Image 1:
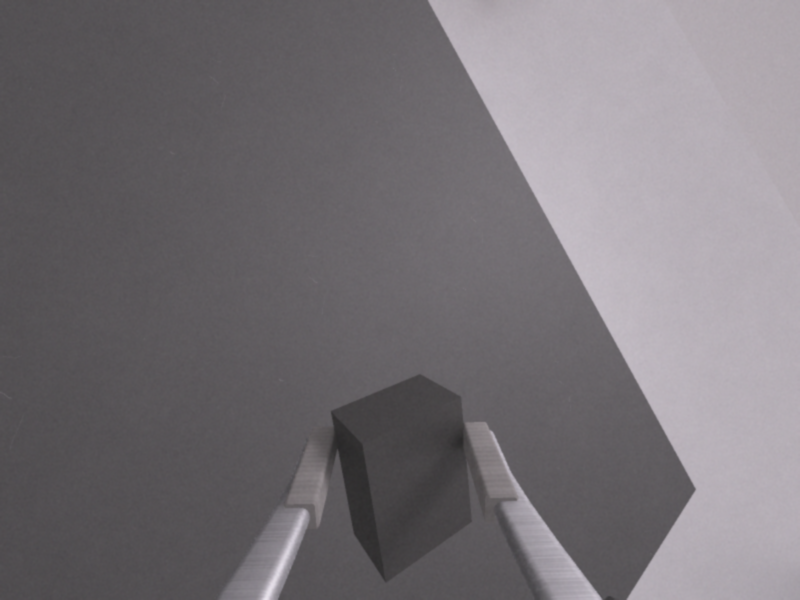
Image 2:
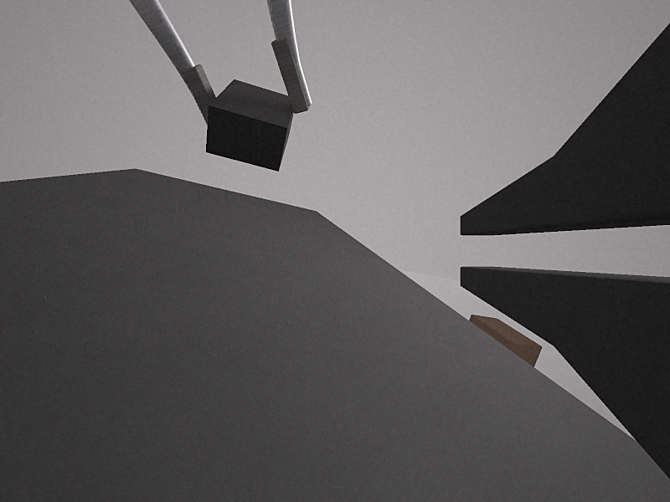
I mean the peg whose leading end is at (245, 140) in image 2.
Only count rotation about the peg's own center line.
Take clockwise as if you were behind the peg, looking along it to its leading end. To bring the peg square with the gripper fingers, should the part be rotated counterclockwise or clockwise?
Clockwise
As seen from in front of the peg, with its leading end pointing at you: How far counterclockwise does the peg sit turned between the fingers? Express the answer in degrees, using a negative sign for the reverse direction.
-32
